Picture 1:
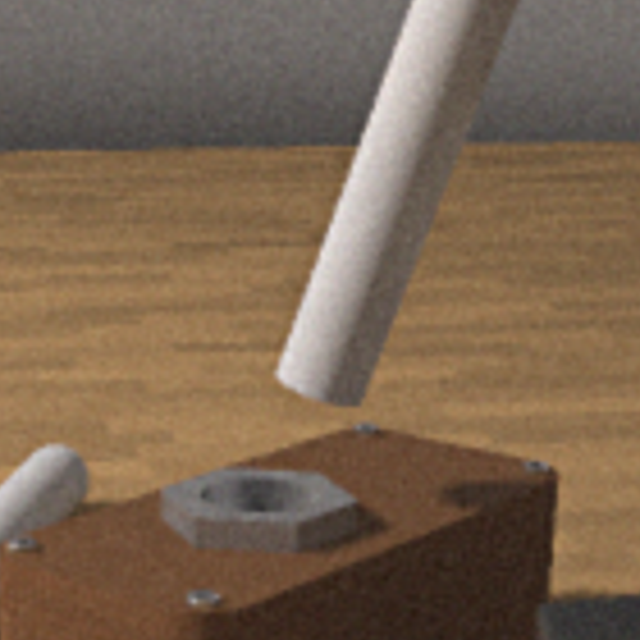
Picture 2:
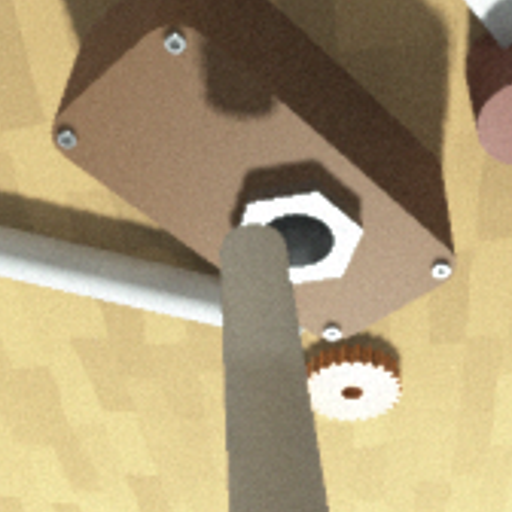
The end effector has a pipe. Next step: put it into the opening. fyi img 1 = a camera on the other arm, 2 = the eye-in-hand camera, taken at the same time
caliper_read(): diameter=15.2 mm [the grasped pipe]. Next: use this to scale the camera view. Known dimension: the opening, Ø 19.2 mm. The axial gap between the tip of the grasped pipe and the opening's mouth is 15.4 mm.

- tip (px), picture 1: [319, 387]
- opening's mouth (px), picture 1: [259, 494]
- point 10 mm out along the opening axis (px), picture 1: [260, 435]
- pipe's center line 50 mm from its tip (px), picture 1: [429, 97]
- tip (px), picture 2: [253, 252]
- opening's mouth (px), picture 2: [296, 241]
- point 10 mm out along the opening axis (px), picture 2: [296, 270]
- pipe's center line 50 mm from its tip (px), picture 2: [265, 379]
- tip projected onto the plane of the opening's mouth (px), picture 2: [256, 206]
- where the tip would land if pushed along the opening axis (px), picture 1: [316, 476]

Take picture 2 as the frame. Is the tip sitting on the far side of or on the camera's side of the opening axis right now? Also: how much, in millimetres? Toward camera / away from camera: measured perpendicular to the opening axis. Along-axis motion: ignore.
camera's side, 10.8 mm

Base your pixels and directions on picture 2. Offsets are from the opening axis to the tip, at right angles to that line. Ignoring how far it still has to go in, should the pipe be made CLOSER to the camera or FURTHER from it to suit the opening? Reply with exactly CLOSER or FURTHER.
FURTHER

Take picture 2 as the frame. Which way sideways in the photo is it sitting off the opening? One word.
left

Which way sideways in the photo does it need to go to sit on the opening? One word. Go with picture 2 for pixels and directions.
right

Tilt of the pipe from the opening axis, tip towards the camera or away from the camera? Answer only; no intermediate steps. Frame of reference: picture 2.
away

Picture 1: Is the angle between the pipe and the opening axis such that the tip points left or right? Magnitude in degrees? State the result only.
left, 18°

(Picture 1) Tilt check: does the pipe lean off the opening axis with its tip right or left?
left
